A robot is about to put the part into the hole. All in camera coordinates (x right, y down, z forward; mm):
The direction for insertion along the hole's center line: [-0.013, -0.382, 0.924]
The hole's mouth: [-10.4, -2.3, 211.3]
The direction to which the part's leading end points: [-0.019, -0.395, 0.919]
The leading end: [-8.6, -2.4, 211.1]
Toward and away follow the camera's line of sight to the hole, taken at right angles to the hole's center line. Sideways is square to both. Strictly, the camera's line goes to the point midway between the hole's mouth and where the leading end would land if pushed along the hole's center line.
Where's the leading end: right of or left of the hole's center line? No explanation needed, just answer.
Right
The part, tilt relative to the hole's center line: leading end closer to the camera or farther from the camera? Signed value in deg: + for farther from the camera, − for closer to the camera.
-0.8
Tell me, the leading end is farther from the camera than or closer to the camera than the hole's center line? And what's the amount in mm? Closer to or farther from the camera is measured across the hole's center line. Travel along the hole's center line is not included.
0.3 mm closer
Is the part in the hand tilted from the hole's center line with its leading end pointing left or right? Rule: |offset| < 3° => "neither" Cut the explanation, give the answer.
neither
